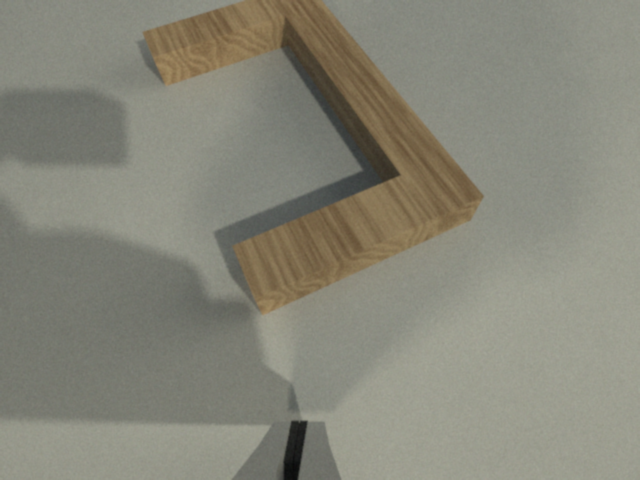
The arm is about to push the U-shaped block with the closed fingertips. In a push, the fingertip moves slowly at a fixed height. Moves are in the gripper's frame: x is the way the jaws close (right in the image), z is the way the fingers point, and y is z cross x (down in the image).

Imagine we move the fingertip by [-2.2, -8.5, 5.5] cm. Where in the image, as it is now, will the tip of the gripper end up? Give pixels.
[250, 155]

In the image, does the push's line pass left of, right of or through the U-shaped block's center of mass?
Left of it

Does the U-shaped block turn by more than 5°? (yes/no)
yes

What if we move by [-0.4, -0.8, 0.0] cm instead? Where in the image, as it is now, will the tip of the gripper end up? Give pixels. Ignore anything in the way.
[286, 407]
